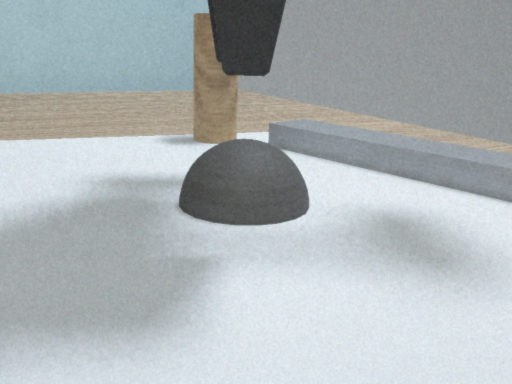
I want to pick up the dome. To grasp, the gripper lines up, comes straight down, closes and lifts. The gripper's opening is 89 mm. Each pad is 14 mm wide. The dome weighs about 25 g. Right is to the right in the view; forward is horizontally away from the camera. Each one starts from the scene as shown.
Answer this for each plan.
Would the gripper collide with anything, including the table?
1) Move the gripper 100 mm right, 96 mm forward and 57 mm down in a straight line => Yes.
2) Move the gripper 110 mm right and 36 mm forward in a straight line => No.
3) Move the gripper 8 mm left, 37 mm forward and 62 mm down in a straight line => Yes.
